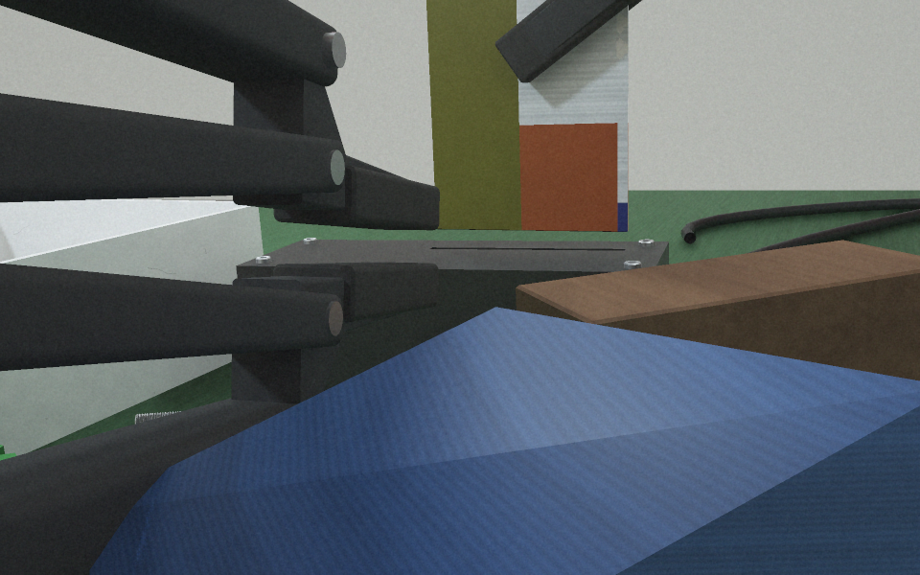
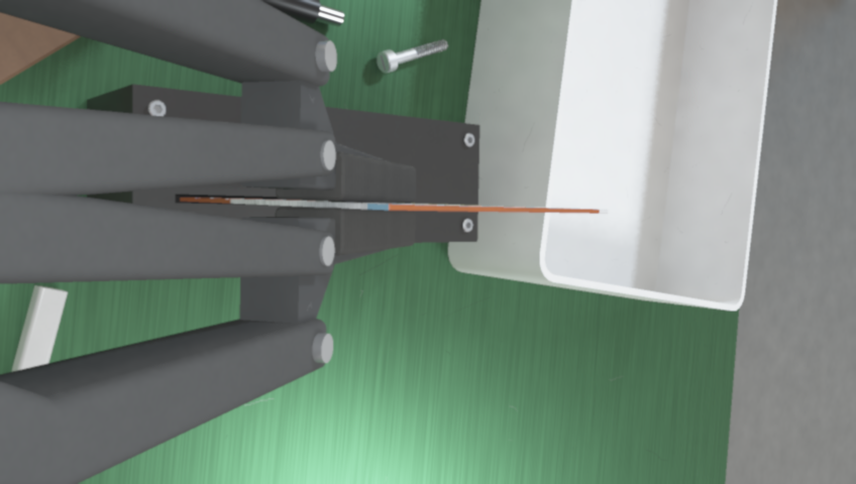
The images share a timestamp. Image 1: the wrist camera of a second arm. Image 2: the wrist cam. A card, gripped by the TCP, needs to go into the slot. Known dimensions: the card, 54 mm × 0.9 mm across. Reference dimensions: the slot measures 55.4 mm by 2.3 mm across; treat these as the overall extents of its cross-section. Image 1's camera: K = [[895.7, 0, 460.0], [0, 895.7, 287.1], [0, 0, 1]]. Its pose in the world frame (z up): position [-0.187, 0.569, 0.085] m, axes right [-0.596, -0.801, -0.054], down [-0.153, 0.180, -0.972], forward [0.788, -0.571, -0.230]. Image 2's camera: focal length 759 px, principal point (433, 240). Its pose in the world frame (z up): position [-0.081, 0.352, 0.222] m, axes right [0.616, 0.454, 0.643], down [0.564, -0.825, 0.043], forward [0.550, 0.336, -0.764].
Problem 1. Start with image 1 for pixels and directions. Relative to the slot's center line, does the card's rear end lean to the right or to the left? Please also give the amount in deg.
Right, 1 degree
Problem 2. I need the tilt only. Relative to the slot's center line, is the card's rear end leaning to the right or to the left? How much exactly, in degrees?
Right, 1 degree
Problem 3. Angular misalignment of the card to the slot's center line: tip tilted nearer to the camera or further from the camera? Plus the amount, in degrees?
Nearer, 1 degree
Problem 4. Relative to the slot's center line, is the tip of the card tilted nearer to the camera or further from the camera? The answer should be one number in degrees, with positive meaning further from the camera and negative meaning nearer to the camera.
-1
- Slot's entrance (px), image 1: (524, 249)
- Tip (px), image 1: (529, 230)
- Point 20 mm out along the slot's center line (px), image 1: (521, 176)
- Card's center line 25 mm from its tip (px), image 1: (527, 138)
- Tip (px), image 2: (280, 201)
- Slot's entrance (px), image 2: (275, 200)
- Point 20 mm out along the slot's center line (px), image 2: (314, 201)
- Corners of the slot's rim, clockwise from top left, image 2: (175, 193), (360, 199), (360, 206), (175, 203)
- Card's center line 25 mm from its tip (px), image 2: (330, 203)
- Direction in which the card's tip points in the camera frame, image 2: [-0.63, -0.06, 0.77]
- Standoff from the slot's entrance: 5.2 mm
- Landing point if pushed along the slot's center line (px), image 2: (271, 201)
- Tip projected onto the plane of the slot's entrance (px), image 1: (529, 248)
